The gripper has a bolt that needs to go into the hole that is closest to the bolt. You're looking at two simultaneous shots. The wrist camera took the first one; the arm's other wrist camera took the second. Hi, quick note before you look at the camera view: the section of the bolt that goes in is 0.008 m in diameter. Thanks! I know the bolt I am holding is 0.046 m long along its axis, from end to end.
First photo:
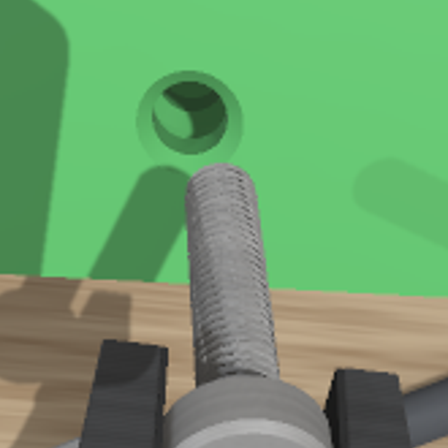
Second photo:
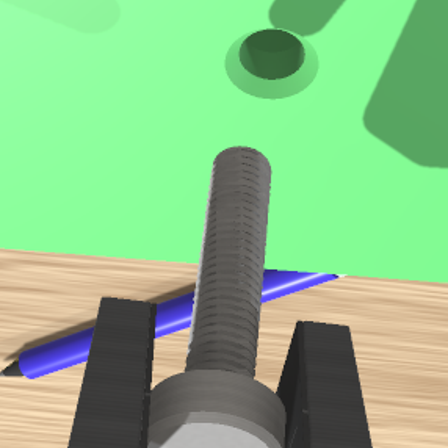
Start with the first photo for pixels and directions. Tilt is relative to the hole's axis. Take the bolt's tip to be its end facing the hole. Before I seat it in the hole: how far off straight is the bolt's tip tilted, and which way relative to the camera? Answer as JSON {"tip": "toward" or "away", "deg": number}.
{"tip": "toward", "deg": 9}
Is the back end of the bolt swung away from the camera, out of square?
Yes
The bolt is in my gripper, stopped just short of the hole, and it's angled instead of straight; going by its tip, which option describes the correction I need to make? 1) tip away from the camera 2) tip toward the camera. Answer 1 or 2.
1
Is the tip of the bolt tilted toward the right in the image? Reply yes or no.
no
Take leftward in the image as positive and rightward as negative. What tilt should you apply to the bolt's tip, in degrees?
-2°
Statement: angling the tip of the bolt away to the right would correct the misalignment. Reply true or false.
true
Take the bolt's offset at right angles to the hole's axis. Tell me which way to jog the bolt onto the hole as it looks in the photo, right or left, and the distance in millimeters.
Left, 4 millimeters
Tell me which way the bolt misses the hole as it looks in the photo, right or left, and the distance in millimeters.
Right, 4 millimeters
